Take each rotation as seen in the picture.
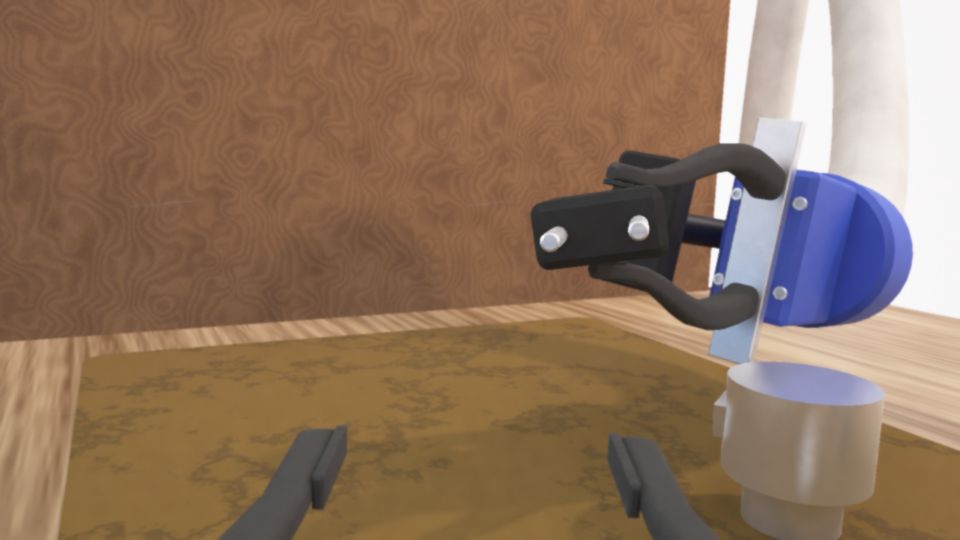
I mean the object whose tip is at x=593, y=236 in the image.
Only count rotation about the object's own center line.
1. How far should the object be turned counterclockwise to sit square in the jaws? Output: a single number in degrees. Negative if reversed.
-18
